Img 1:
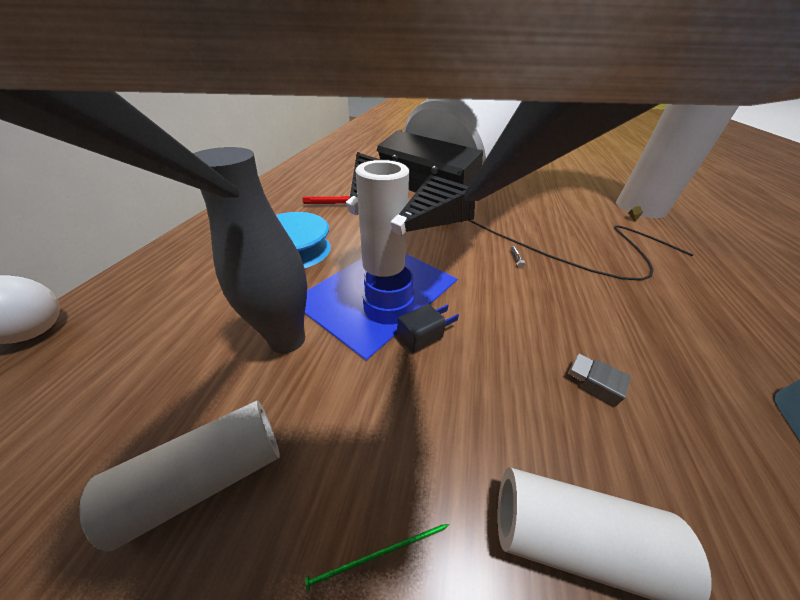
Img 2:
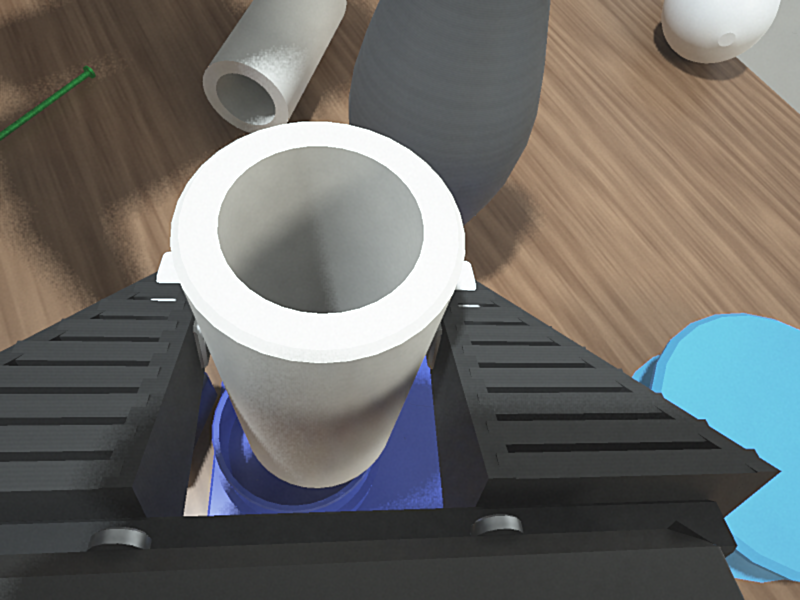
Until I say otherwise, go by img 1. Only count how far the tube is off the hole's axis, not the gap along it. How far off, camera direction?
3 mm too far from the camera.
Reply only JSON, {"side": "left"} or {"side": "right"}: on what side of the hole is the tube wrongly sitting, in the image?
{"side": "left"}
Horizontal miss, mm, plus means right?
-4 mm
